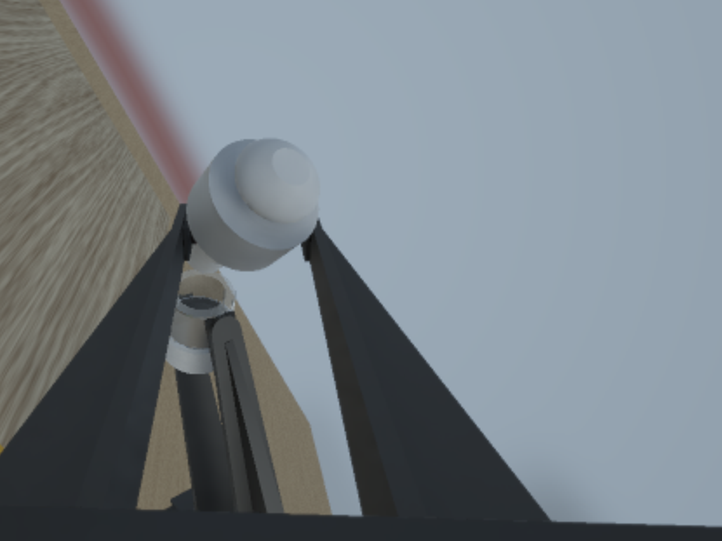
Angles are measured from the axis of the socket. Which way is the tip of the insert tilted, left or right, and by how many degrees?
Left, 19 degrees
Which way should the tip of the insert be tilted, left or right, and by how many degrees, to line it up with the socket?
Right, 19 degrees
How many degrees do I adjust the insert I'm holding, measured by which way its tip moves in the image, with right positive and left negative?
19°
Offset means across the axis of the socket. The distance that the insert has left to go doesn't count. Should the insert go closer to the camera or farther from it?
Closer
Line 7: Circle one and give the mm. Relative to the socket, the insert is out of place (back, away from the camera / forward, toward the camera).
Back, away from the camera, 3.8 mm
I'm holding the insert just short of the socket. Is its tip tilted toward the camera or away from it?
Away from the camera.
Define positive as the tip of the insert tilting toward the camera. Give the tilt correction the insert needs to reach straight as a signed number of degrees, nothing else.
27
